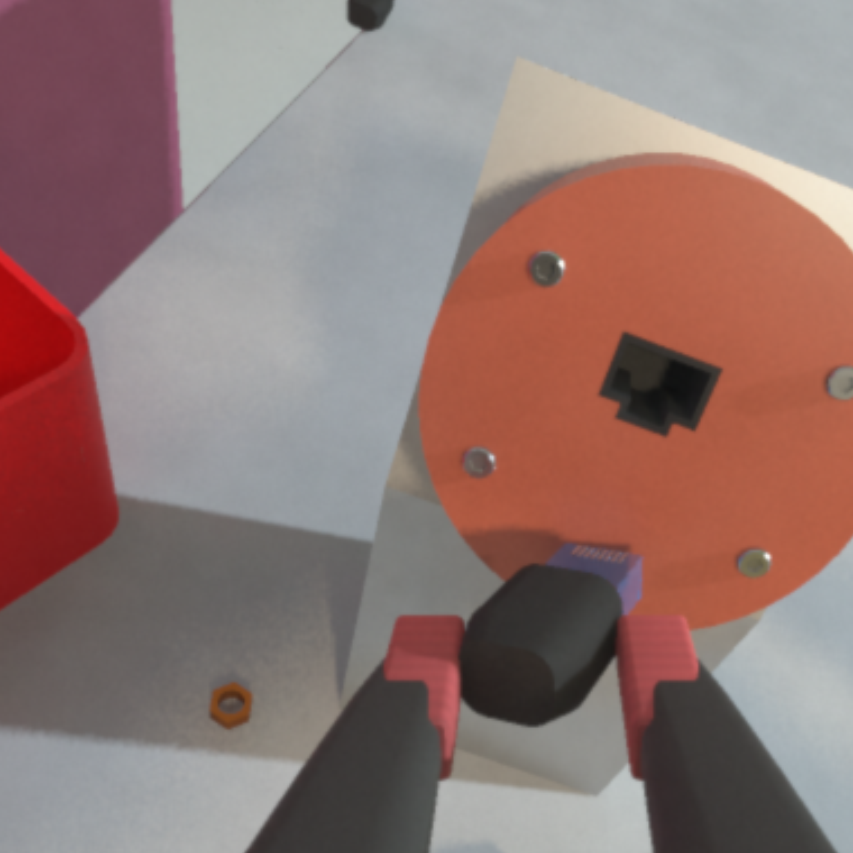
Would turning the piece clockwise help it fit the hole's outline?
Yes.
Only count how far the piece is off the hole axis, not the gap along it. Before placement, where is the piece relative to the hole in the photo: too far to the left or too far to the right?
It's too far to the left.
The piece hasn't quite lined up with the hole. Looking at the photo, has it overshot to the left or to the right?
It has overshot to the left.
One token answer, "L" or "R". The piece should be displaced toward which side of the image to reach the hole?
R
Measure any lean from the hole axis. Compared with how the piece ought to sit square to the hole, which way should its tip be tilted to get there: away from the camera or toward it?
Toward it
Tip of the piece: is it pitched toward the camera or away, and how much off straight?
Away, 2°
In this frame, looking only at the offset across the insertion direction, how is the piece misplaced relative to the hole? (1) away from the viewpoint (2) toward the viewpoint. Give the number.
1
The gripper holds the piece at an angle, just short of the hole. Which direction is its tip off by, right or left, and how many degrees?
Right, 18 degrees
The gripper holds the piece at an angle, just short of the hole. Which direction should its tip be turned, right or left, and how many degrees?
Left, 18 degrees
